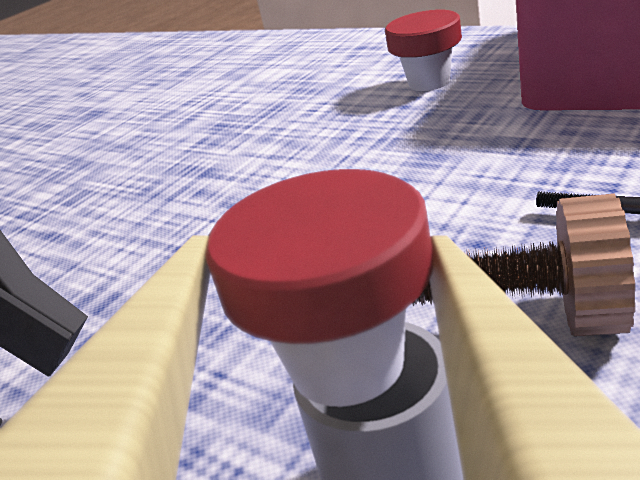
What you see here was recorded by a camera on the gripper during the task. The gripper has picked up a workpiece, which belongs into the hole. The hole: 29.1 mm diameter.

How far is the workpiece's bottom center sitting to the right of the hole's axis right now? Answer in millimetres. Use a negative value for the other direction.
-4.2
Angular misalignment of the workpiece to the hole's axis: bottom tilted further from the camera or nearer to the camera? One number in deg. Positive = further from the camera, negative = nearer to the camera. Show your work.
If it were straight, the workpiece would be seen about 48° from end-on
It's seen about 49° from end-on
Its top leans 49 - 48 = 1° further from the camera, so its bottom points nearer to the camera
Answer: -1
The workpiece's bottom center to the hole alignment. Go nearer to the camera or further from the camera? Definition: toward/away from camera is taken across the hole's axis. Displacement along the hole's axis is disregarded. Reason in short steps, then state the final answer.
Bottom at (347, 365), hole at (369, 370)
Gap along the axis ≈ 8.2 mm
Pushed straight in, it lands at (354, 394)
Its miss has a component of 20.3 px nearer to the camera
Scale that way ≈ 3.33 px/mm
Offset = 20.3 / 3.33 = 6.1 mm
Answer: further
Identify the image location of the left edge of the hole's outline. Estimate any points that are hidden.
(303, 385)
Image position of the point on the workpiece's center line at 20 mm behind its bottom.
(328, 284)
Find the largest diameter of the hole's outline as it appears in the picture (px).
136
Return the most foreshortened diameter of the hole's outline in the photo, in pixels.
93
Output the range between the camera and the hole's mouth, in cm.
15.3 cm
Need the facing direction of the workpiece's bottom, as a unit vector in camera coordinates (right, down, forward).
[0.20, 0.84, 0.50]
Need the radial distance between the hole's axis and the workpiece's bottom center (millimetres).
7.4
